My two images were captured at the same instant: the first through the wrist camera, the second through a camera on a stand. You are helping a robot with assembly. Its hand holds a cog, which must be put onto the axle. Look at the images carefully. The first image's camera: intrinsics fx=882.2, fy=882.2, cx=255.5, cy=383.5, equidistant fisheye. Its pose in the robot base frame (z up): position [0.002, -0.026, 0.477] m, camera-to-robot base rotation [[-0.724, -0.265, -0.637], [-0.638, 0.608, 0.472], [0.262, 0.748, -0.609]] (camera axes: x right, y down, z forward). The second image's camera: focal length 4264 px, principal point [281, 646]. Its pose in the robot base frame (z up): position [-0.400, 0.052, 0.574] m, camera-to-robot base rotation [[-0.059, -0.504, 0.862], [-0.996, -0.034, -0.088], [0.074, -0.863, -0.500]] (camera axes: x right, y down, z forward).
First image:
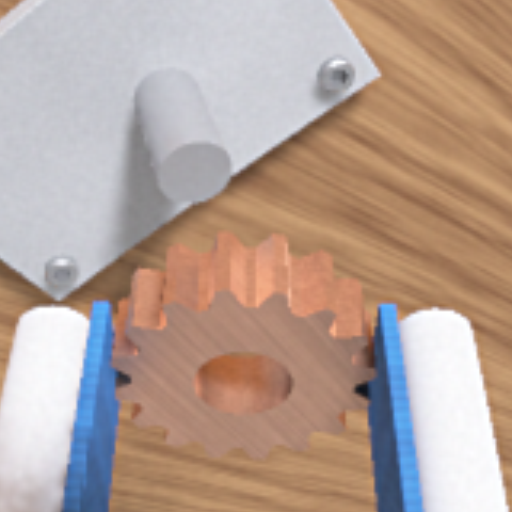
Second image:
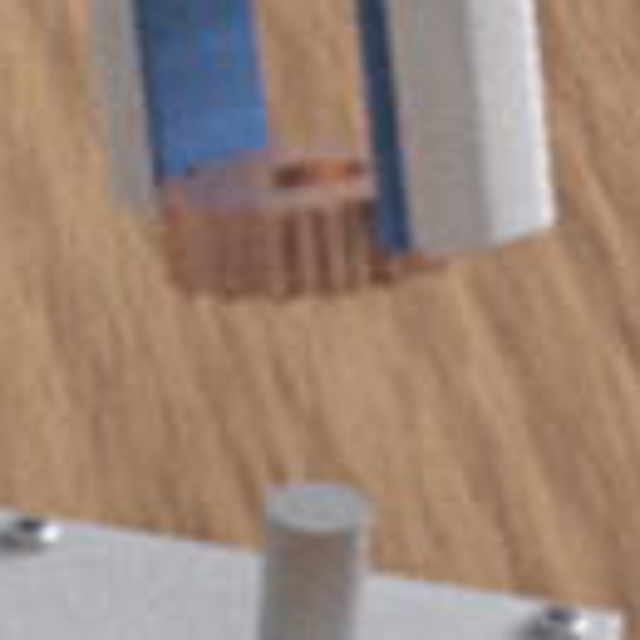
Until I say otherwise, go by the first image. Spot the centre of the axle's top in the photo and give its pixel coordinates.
[195, 173]
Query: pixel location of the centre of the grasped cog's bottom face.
[243, 326]
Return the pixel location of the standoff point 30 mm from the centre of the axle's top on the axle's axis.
[257, 343]
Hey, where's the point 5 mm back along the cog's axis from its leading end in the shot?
[243, 361]
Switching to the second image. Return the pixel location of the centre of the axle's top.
[319, 506]
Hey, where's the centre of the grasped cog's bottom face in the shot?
[321, 261]
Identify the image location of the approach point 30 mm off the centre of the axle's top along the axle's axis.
[345, 208]
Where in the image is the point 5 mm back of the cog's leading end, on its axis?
[315, 207]
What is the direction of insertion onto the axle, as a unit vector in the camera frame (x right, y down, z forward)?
[-0.07, 0.86, 0.50]
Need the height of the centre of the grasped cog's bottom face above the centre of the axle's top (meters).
0.0253 m
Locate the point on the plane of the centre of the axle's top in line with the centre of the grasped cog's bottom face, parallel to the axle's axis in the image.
[299, 512]
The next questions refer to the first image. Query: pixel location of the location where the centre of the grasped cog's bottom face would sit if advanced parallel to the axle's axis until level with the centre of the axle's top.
[193, 187]
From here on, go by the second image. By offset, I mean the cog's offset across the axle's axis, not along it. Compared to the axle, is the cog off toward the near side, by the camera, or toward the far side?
Toward the near side, 1.4 mm.
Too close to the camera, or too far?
Too close.
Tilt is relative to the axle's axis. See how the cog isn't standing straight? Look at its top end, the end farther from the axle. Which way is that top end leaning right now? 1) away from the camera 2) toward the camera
1
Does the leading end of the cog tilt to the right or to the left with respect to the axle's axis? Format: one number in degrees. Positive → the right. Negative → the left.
11
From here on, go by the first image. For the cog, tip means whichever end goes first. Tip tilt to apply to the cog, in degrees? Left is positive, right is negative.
+15°
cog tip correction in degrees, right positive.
-15
